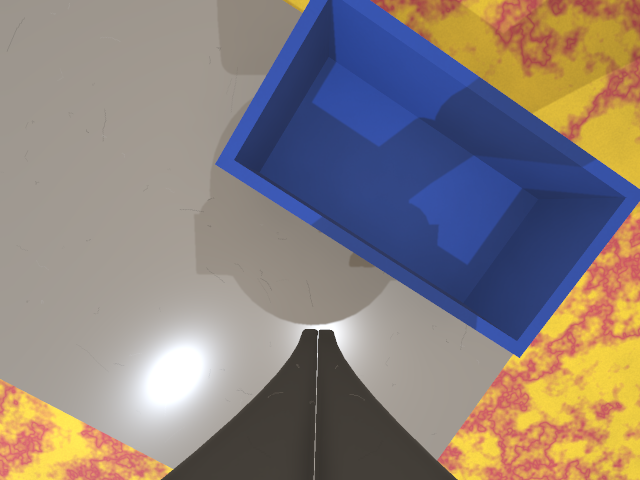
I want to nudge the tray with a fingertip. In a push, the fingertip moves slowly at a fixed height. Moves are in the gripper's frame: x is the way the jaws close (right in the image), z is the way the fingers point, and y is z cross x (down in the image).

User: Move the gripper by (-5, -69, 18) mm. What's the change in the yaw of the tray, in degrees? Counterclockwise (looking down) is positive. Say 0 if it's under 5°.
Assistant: -28

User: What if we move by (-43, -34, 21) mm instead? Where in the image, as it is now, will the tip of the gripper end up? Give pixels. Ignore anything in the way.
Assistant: (203, 216)
